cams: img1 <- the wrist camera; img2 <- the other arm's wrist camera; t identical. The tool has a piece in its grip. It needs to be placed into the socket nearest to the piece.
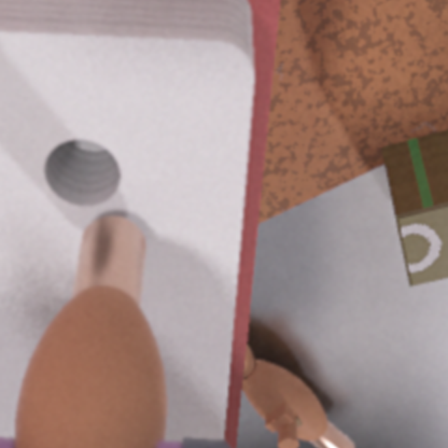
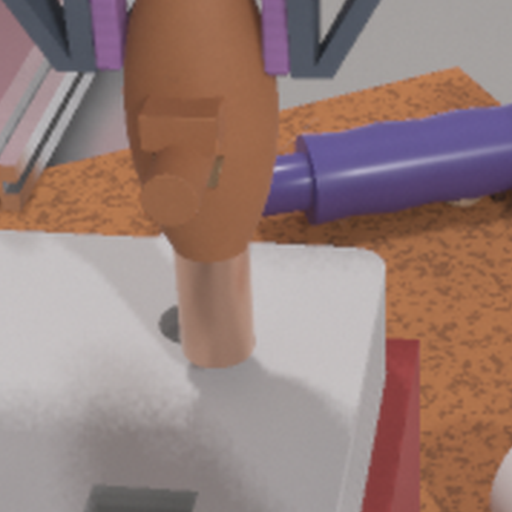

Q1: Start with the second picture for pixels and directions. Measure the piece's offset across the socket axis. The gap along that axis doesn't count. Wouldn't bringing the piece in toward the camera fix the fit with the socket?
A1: No

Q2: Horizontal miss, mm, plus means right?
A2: 2 mm
